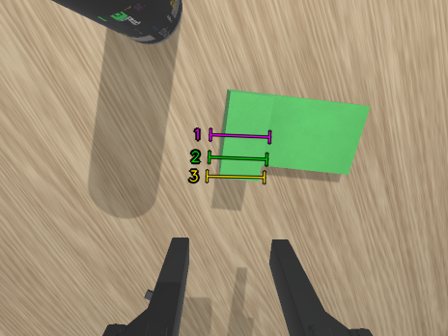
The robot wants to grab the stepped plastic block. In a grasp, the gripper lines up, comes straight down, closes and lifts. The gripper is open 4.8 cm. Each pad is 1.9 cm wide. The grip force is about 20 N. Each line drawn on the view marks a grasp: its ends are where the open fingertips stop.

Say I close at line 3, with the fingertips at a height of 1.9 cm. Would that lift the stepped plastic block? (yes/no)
no
